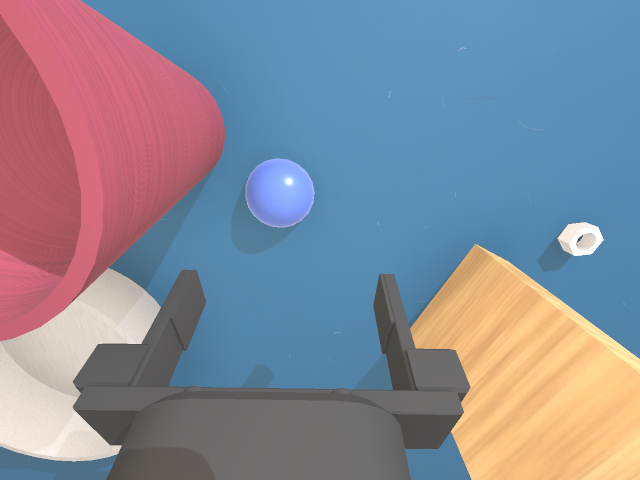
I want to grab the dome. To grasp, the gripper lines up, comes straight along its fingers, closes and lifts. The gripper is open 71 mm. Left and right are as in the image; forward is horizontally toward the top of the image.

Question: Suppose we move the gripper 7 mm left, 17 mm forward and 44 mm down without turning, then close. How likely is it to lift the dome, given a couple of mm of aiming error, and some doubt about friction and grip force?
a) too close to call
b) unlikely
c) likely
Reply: a

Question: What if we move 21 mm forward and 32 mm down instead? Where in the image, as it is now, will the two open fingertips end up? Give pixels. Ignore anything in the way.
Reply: (219, 214) and (367, 217)

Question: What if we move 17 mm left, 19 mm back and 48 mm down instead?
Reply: (207, 272) and (329, 275)

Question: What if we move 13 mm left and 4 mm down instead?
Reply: (174, 281) and (344, 285)

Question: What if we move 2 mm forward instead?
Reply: (201, 281) and (376, 285)

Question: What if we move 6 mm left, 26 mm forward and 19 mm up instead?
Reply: (147, 244) and (372, 249)

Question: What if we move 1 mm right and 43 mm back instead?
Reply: (216, 366) and (370, 369)

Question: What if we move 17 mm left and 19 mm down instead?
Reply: (180, 265) and (332, 268)
